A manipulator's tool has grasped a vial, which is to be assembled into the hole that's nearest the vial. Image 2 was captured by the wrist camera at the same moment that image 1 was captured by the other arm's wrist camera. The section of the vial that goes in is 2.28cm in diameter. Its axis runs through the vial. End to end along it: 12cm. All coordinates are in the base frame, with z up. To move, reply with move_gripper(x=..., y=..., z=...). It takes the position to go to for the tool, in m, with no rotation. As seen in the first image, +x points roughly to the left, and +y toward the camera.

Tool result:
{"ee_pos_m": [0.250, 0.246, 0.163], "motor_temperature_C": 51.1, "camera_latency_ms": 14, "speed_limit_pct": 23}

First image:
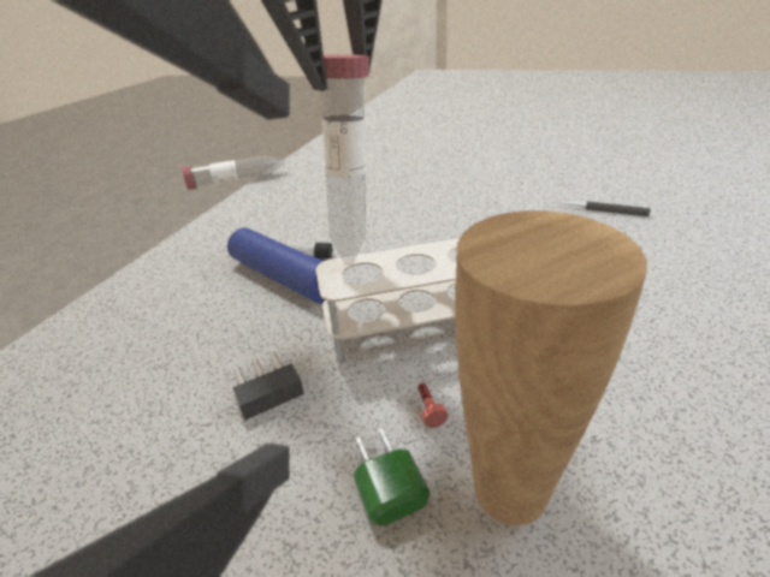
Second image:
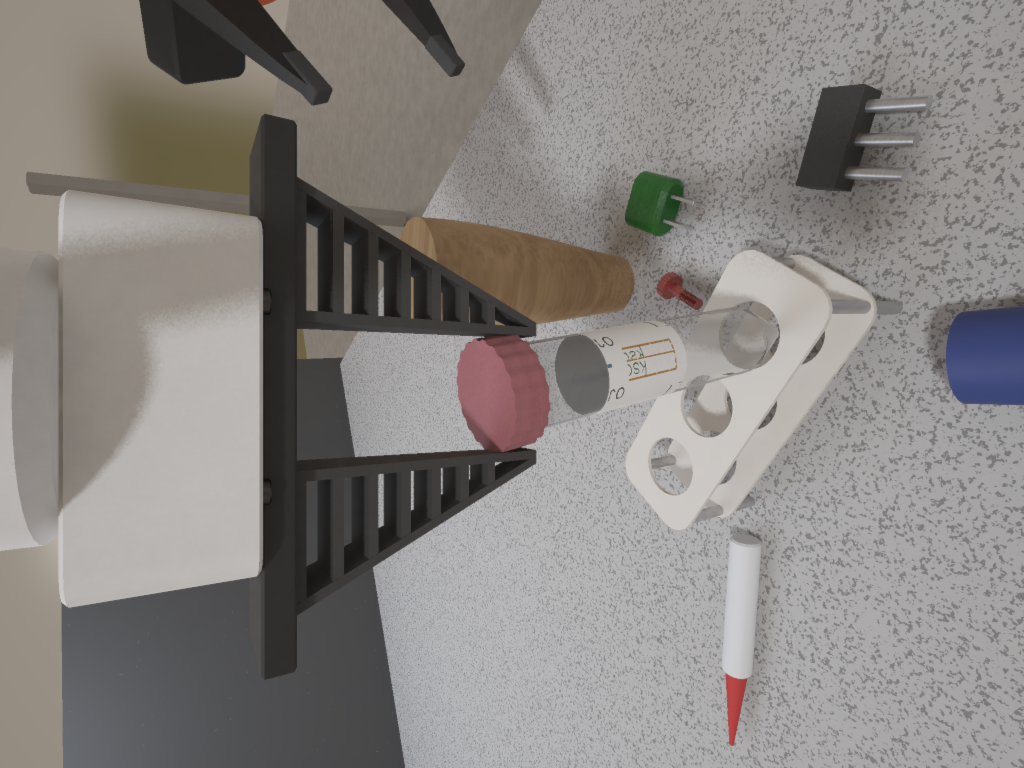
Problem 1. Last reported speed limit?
23%

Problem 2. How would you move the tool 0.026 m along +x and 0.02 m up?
move_gripper(x=0.276, y=0.246, z=0.183)
